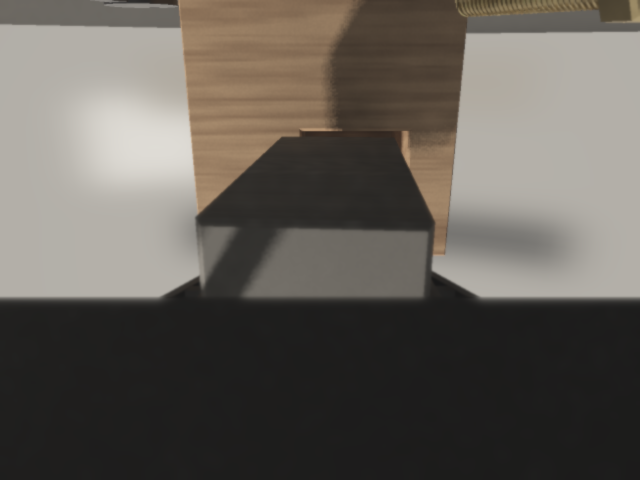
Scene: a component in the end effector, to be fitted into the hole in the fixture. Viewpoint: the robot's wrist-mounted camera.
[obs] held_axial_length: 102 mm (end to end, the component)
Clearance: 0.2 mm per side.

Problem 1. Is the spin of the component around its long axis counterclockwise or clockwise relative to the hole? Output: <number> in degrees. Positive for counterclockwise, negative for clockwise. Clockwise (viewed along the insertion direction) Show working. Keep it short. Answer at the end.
Across its tip, its midline runs from [287, 190] to [388, 191]
Matched to the hole, that would run from [287, 190] to [388, 191]
So it's rolled about 0°
Answer: 0
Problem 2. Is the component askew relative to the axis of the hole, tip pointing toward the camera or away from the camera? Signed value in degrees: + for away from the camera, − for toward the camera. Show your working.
Tip at [337, 191]
50 mm back along its center line: [329, 234]
If it were straight, that would be at [343, 242]
The difference has a component of 9.2 px toward the camera
At about 3.52 px/mm, that's 9.2 / 3.52 = 2.6 mm
Its back end leans asin(2.6 / 50) = 3° that way, so its tip points away from the camera
Answer: +3
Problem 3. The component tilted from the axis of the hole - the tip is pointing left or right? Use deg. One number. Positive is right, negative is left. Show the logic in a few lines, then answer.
Tip at [337, 191]
50 mm back along its center line: [329, 234]
If it were straight, that would be at [343, 242]
The difference has a component of 12.0 px left
At about 3.77 px/mm, that's 12.0 / 3.77 = 3.2 mm
Its back end leans asin(3.2 / 50) = 4° that way, so its tip points right
Answer: +4
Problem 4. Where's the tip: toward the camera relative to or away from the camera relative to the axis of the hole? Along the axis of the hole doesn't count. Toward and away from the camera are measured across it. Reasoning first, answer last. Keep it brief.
Tip at [337, 191], hole at [354, 183]
Gap along the axis ≈ 10.7 mm
Pushed straight in, it lands at [336, 183]
Its miss has a component of 3.6 px toward the camera
Scale that way ≈ 2.58 px/mm
Offset = 3.6 / 2.58 = 1.4 mm
Answer: Toward
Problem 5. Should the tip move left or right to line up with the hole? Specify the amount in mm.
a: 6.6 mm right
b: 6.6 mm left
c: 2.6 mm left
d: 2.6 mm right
a
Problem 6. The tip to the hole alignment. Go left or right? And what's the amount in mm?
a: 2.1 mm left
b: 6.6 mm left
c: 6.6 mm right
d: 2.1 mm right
c
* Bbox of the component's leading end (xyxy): [286, 139, 390, 240]
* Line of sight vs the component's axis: 14 degrees
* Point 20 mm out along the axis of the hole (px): [358, 198]
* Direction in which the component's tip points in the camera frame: [0.07, -0.32, 0.94]
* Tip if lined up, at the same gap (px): [356, 191]
